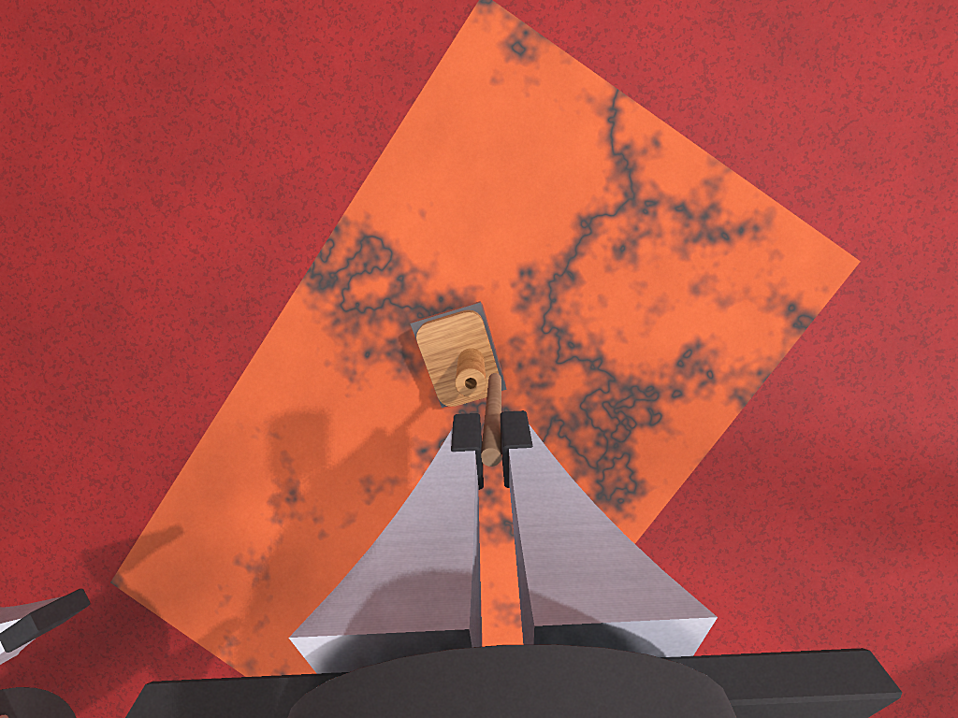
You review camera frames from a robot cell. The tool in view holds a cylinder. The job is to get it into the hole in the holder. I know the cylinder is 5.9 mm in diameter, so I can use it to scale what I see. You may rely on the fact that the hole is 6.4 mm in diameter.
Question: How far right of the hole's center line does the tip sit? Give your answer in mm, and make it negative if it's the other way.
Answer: 12
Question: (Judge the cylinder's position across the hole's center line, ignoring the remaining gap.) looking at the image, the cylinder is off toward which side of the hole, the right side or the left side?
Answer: the right side
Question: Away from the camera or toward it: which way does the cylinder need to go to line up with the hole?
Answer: away
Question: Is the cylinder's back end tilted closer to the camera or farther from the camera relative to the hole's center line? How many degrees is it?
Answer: closer, 3 deg
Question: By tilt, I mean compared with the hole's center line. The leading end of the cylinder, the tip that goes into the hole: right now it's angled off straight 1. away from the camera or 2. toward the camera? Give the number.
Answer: 1
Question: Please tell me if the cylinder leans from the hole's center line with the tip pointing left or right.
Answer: right
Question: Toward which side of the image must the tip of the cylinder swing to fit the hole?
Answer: Left
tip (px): [494, 378]
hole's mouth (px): [470, 383]
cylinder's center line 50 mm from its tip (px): [492, 427]
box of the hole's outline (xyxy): [464, 378, 476, 389]
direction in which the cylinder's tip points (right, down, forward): [0.05, -0.27, 0.96]
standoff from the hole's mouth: 24 mm
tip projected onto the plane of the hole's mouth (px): [492, 362]
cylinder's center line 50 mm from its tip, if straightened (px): [503, 434]
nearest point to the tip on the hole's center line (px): [470, 402]
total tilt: 5 deg
